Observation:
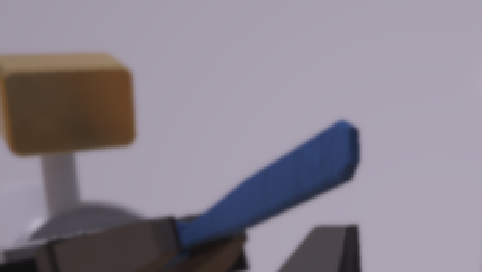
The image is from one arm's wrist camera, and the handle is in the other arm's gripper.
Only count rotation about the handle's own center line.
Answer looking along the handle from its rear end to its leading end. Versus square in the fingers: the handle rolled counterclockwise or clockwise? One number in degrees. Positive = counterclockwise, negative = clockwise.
15
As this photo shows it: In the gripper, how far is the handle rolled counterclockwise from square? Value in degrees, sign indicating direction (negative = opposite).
-15
